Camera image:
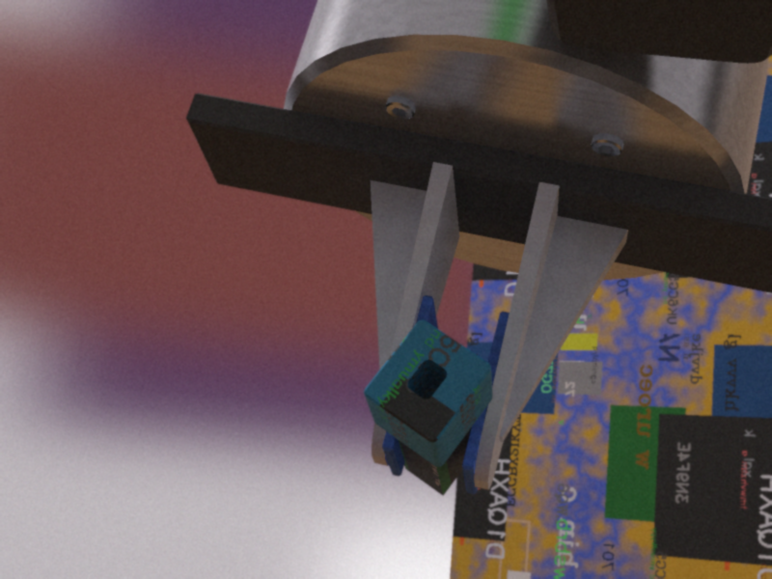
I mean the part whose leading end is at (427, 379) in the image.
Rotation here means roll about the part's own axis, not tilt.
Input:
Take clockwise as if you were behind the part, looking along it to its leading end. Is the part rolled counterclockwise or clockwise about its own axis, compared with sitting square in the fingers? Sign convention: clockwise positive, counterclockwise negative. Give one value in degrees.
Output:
-22
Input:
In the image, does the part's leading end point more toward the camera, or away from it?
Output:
Toward
